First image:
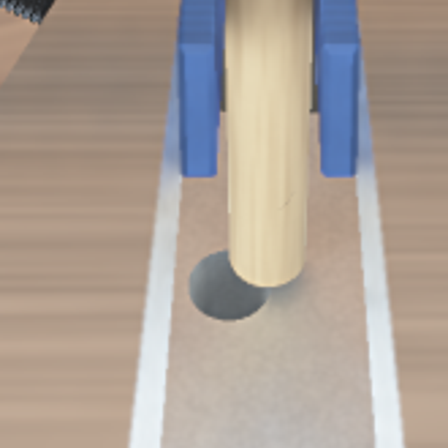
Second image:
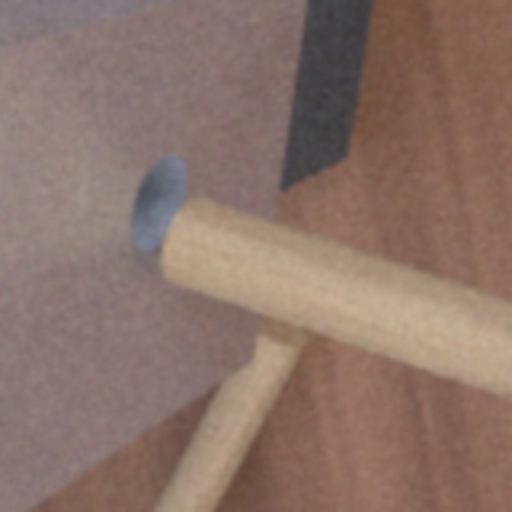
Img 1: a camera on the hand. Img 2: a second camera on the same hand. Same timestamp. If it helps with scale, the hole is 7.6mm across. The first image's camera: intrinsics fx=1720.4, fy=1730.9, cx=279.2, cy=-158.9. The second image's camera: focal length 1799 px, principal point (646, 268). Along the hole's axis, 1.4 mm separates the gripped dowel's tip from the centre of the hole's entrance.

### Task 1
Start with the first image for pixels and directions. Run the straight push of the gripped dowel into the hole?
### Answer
No. Shift the gripped dowel 3.5 mm to the left and 2.2 mm toward the viewer. Then push it straight in.

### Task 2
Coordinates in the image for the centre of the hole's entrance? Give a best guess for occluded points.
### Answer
(229, 284)

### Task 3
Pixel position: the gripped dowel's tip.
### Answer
(267, 254)

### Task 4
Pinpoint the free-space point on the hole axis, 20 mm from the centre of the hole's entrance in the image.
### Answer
(225, 143)

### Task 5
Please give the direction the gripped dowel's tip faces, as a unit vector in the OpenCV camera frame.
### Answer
[-0.01, 0.75, 0.66]

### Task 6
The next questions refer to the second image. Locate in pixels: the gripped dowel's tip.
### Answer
(186, 239)

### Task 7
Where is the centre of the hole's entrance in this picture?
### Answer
(159, 201)

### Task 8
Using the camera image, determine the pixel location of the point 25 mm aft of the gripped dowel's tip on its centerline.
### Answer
(478, 338)

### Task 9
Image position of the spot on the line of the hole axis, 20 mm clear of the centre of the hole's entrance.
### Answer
(395, 279)

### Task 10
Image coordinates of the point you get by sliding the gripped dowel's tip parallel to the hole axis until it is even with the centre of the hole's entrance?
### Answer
(170, 234)

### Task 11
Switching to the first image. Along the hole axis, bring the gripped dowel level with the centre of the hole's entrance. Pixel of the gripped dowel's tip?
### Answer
(267, 263)
